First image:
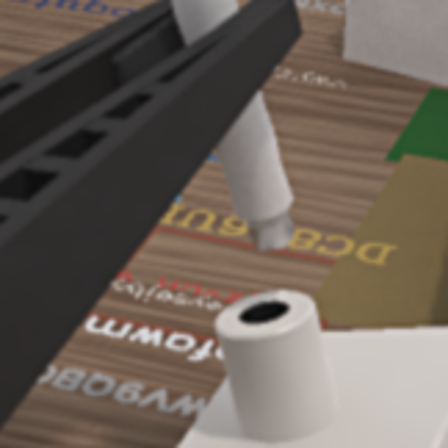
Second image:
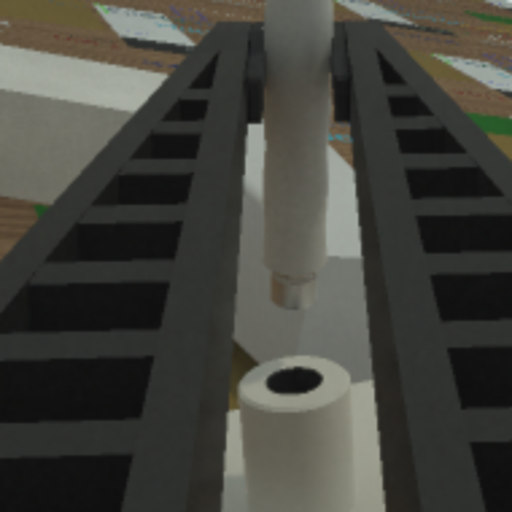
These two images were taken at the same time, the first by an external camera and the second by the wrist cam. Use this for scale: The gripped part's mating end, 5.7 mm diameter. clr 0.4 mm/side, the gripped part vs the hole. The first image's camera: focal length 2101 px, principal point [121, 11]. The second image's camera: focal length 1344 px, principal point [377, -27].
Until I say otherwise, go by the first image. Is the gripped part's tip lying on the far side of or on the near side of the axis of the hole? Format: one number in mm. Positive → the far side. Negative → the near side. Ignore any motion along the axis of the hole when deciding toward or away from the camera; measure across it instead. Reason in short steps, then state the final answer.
The first image: tip at [273, 238], hole at [263, 312]
The second image: tip at [293, 297], hole at [294, 380]
Let g be the gap along the axis, d the offset away from the first image's camera, and s the offset to the right in the first image
s ≈ 3.4 mm
In the first image it looks 9.0 mm out along the axis: 0.92 g + 0.4 d = 9.0
In the second image it looks 0.7 mm across the axis (right is positive): -0.62 d + 0.78 s = 0.7
Solving: g = 8.4 mm, d = 3.1 mm
Answer: 3.1
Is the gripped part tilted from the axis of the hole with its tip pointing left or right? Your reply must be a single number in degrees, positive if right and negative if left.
2
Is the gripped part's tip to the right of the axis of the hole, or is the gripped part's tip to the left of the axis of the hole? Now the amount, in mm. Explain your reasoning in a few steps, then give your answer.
Tip at [273, 238], hole at [263, 312]
Gap along the axis ≈ 8.4 mm
Pushed straight in, it lands at [287, 296]
Its miss has a component of 26.1 px right
Scale that way ≈ 7.67 px/mm
Offset = 26.1 / 7.67 = 3.4 mm
Answer: 3.4 mm right
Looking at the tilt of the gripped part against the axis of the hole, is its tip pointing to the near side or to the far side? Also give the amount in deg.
10° to the far side
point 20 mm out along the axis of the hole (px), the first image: [229, 171]
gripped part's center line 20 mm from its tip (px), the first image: [235, 108]
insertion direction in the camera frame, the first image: [0.24, 0.94, 0.26]
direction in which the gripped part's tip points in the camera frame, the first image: [0.27, 0.87, 0.42]
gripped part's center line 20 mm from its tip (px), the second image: [296, 147]
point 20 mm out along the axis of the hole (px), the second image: [283, 220]
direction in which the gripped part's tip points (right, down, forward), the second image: [-0.04, 0.94, 0.33]
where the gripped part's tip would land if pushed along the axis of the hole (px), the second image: [298, 362]
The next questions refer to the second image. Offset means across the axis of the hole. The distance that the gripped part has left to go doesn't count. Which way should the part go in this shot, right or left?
It should go left.
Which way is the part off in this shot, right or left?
It's off to the right.
